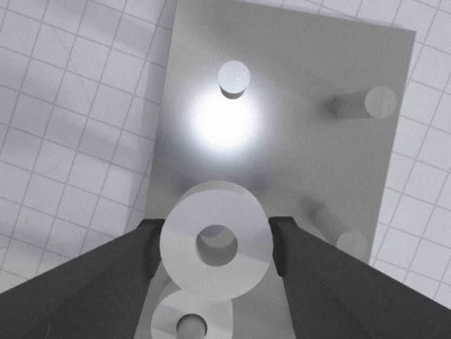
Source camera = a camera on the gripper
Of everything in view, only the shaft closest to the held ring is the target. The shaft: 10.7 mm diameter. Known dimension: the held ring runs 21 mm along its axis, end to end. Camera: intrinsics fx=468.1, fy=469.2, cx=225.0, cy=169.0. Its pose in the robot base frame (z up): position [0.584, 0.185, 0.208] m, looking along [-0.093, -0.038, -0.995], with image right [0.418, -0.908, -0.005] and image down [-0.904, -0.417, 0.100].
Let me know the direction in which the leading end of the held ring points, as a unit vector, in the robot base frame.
[0.00, 0.00, -1.00]
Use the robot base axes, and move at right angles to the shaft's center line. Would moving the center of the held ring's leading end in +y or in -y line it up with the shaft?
+y
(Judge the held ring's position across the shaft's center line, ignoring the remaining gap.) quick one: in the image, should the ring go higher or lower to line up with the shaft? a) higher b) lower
a
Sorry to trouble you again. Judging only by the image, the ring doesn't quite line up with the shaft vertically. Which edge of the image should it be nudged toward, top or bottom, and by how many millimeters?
Top, 2 mm
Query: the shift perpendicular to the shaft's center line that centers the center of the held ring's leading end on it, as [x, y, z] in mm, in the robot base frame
[0.5, 3.5, 0.0]
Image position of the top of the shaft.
(209, 222)
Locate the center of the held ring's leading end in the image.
(218, 229)
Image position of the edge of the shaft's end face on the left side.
(194, 222)
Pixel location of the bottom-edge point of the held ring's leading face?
(218, 277)
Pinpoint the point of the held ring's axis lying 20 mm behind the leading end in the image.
(216, 244)
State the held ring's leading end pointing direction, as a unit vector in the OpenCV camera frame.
[0.01, -0.10, 0.99]
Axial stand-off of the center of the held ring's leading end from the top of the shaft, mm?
Can't tell exactly when looking along the axis: roughly 0 to 13 mm. A look from the side would settle it.
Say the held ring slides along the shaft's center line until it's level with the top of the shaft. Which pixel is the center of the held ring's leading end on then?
(218, 227)
